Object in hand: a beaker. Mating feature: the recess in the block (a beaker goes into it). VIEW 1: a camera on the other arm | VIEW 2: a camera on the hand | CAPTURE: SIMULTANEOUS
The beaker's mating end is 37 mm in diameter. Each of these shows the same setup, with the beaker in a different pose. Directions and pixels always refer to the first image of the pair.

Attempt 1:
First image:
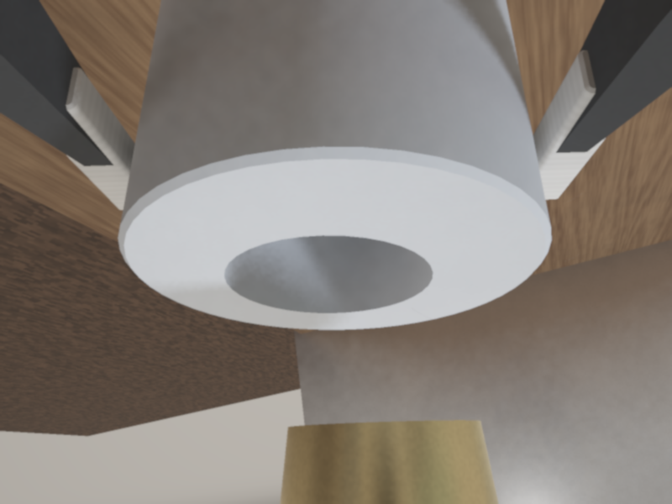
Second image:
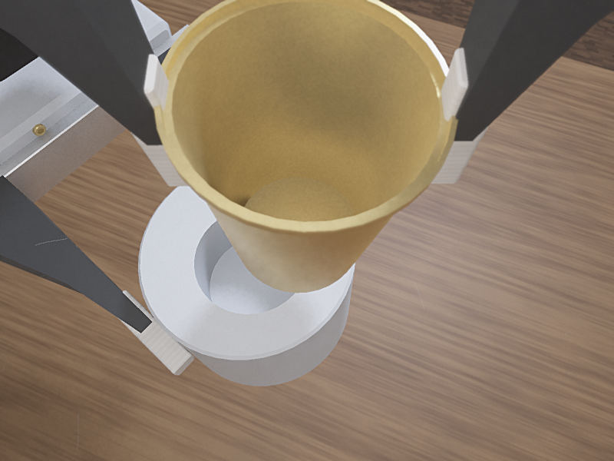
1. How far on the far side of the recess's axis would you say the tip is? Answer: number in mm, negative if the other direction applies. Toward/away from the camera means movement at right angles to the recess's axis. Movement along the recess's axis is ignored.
14.4

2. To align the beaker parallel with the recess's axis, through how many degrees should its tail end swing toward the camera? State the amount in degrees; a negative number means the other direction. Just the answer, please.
5.2

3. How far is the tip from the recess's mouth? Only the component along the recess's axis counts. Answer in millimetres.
24.5 mm

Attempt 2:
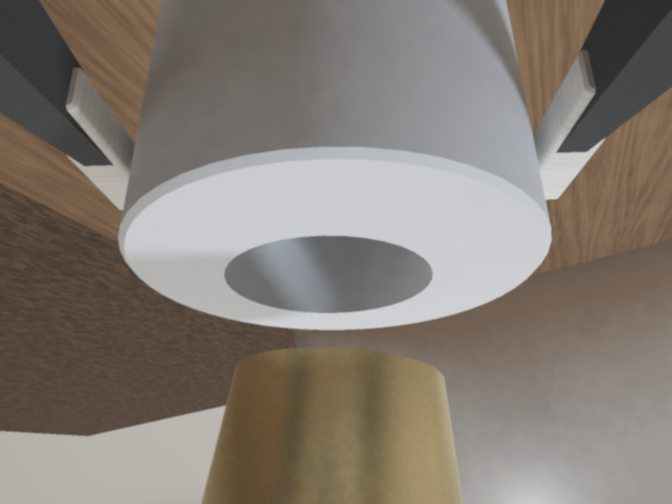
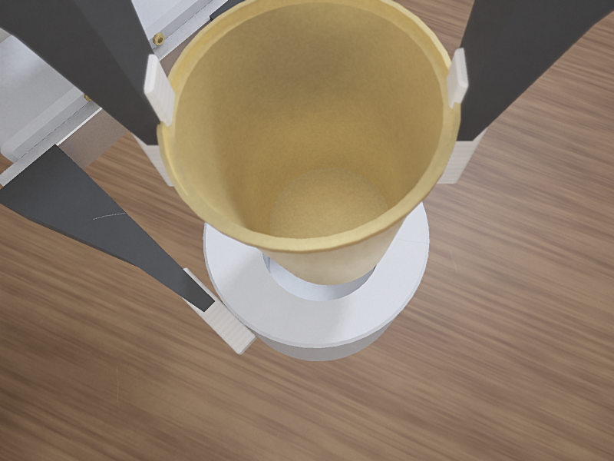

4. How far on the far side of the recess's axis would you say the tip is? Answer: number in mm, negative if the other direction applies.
1.9

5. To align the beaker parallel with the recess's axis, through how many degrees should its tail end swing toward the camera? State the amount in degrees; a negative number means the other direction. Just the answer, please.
-2.8

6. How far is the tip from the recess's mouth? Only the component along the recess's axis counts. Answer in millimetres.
18.0 mm

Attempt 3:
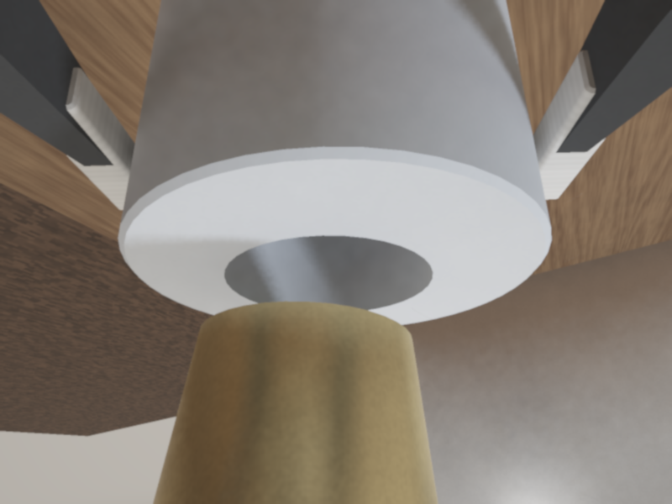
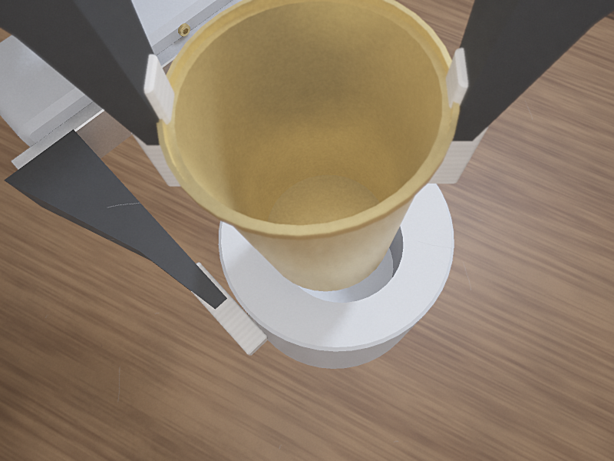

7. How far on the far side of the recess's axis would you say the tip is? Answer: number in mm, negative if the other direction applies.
-2.3

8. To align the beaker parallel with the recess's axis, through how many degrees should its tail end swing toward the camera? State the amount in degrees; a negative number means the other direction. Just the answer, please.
-3.4

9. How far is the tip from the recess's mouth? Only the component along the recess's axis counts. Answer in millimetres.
12.4 mm

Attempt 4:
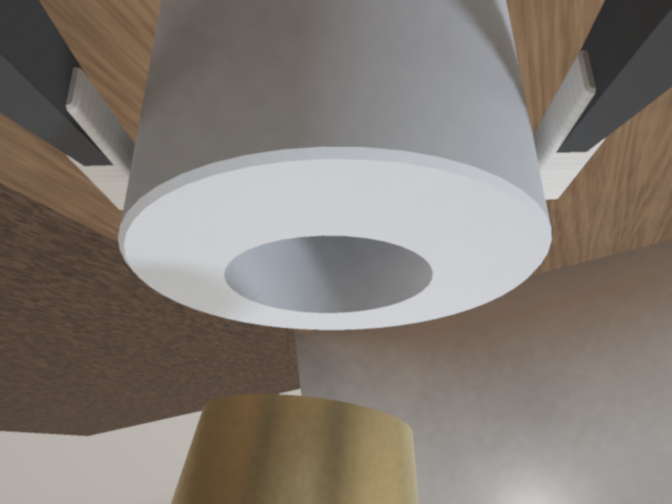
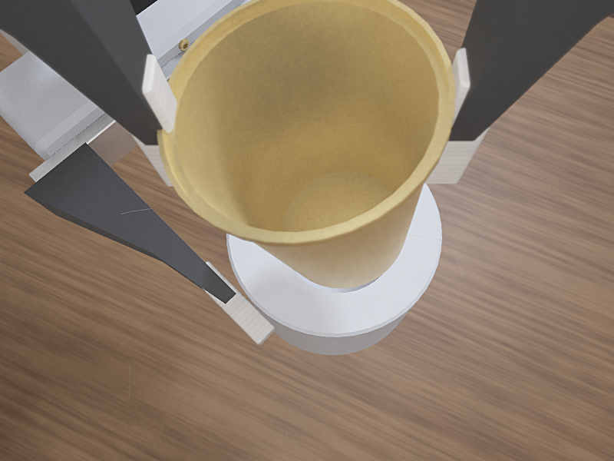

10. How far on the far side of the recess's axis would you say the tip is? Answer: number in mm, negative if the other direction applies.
4.5

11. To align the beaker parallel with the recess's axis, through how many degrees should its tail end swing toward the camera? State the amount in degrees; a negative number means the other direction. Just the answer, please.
-6.3

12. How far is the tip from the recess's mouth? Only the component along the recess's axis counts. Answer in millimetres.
25.7 mm

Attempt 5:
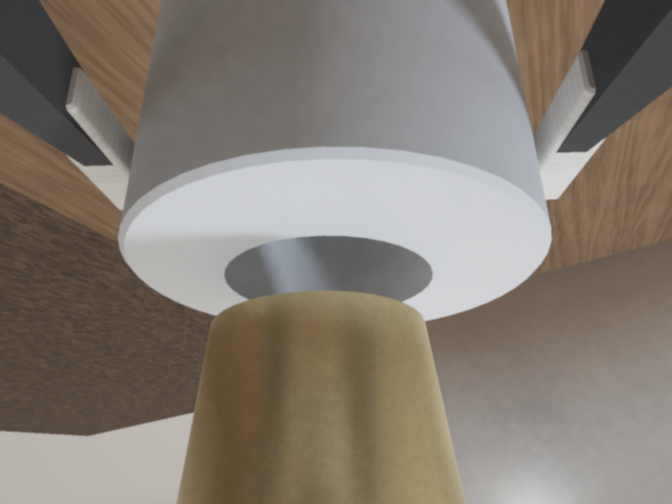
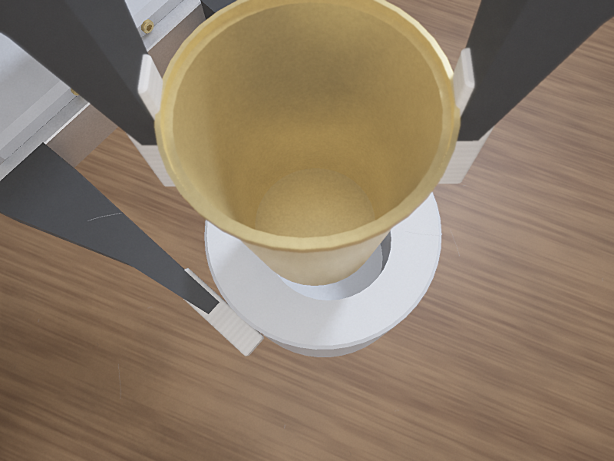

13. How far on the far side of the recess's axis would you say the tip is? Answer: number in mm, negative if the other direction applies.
-3.7

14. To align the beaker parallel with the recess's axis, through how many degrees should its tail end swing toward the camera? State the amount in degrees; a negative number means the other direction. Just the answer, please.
-1.6

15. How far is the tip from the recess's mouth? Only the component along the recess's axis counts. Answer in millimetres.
10.7 mm
